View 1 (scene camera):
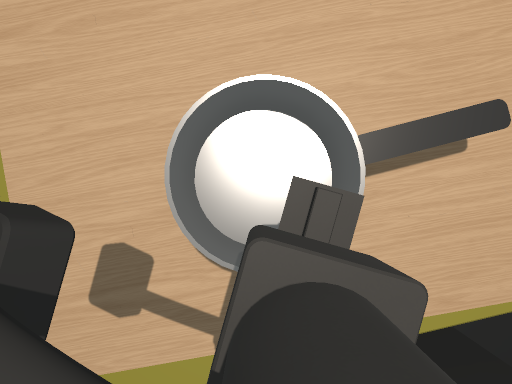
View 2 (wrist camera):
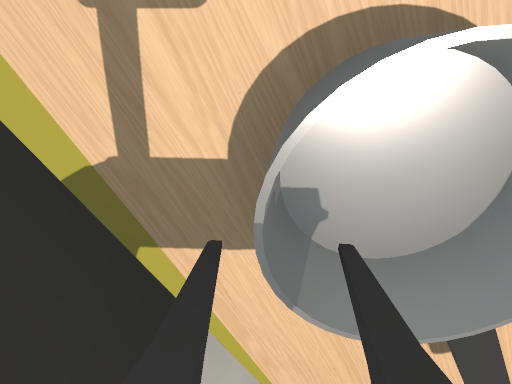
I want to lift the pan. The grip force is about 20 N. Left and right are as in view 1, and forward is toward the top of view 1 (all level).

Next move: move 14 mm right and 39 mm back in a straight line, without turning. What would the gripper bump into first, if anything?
The pan
